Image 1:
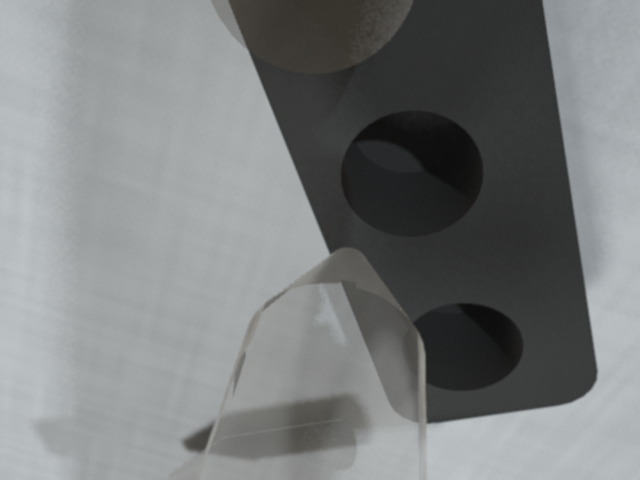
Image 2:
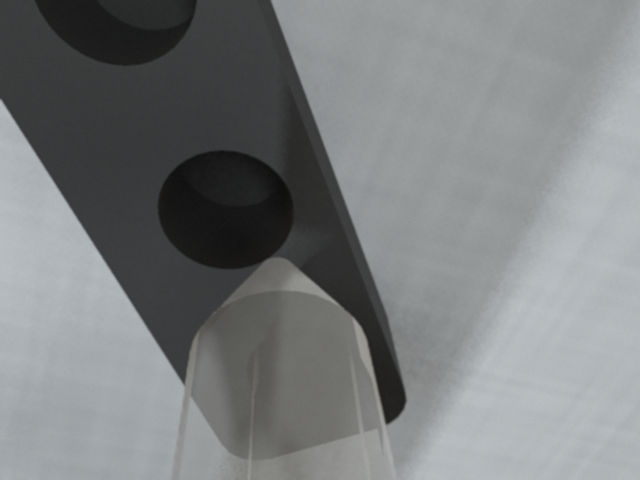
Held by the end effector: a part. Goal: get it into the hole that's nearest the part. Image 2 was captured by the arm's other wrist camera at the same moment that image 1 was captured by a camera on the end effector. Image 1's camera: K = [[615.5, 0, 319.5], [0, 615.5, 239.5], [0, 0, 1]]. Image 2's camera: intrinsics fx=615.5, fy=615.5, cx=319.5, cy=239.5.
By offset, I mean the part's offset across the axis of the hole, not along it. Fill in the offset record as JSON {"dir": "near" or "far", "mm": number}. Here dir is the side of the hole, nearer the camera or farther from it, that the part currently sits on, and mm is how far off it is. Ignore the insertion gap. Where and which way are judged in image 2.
{"dir": "near", "mm": 4}
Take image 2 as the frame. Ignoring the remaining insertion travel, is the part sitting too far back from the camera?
No.
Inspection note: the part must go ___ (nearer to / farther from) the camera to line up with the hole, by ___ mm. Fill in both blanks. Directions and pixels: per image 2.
Farther from, 4 mm
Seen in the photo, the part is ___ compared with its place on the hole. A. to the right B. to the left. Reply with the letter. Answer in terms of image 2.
A
